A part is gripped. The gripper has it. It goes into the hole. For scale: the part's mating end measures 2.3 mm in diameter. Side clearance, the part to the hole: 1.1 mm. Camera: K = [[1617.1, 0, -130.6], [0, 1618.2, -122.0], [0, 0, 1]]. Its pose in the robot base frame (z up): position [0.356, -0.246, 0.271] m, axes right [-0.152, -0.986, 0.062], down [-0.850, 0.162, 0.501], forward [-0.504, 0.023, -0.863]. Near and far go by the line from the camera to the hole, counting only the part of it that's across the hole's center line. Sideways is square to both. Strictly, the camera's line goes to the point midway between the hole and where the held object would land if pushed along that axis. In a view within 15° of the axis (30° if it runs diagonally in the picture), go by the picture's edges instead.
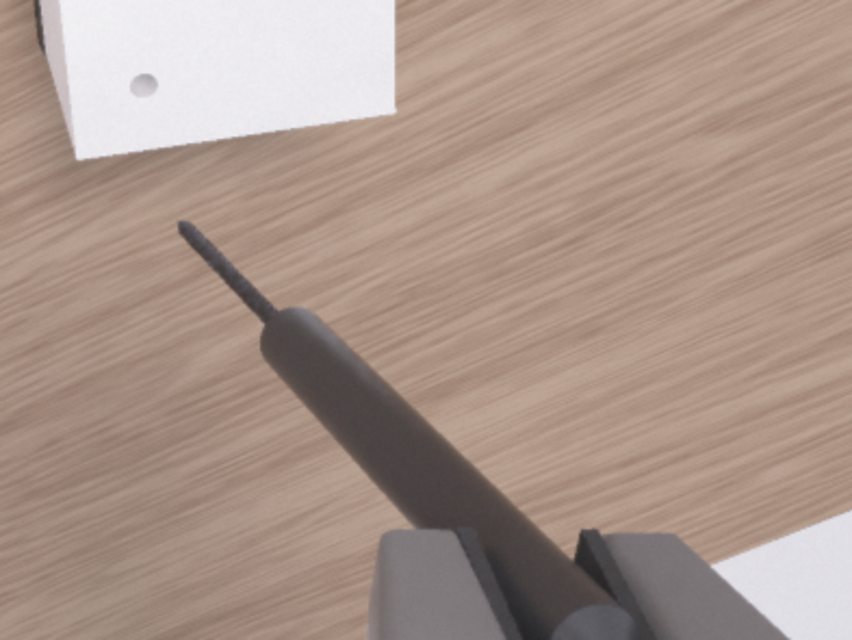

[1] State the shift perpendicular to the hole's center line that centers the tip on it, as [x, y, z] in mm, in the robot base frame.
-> [1.7, -1.9, -0.2]
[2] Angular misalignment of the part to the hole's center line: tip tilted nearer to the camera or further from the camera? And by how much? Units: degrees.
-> further, 14 deg
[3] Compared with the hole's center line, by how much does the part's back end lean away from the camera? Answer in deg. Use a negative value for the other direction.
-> -14
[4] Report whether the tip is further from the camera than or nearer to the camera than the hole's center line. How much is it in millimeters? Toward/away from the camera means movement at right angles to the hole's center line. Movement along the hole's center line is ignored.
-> further, 1.2 mm
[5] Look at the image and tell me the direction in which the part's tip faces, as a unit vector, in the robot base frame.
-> [-0.37, 0.13, -0.92]
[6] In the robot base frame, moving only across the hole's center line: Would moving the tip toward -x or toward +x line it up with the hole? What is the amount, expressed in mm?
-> +x, 1.7 mm
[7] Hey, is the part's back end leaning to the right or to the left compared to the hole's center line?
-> right
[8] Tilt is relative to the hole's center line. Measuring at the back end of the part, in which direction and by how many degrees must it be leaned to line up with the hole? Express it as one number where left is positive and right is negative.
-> +11°
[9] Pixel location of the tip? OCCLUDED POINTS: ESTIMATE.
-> x=178, y=221
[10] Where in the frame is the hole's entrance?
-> x=143, y=85
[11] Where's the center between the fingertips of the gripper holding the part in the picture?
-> x=518, y=562
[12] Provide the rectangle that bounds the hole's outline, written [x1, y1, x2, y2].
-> [129, 73, 158, 98]
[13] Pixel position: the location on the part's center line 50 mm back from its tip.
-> x=323, y=371
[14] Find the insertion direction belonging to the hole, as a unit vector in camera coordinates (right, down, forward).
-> [-0.05, -0.41, 0.91]
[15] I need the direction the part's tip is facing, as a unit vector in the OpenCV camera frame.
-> [-0.13, -0.12, 0.98]
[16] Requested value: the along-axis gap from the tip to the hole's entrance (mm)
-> 32.6 mm
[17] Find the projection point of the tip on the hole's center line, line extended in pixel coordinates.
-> x=191, y=208
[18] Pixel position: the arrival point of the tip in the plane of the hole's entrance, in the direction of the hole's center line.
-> x=132, y=96
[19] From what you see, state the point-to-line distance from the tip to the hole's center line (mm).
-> 2.6 mm
